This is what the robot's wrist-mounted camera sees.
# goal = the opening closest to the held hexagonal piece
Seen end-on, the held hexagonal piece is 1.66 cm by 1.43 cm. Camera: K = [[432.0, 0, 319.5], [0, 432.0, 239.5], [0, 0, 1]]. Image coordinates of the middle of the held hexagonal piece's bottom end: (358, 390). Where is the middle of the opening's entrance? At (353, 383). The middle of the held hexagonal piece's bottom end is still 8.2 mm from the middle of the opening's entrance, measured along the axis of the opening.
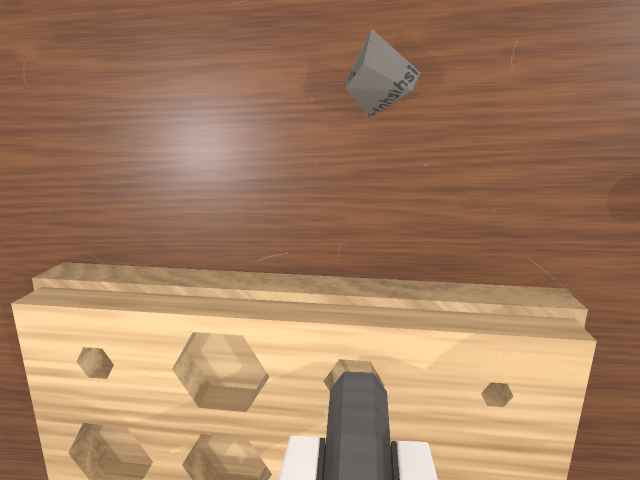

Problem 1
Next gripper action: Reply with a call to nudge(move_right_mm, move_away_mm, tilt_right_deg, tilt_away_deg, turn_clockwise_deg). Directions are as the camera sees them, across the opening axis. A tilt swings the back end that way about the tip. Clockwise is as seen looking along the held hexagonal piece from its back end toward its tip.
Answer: nudge(-1.5, 3.6, -2, -10, 2)
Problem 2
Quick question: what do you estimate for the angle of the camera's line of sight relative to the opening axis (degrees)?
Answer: 35 deg
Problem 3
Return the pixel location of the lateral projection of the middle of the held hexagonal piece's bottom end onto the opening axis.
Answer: (352, 400)
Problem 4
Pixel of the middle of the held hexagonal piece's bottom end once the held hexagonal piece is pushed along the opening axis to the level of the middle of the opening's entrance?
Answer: (359, 374)
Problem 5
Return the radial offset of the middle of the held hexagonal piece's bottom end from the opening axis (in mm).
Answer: 4 mm
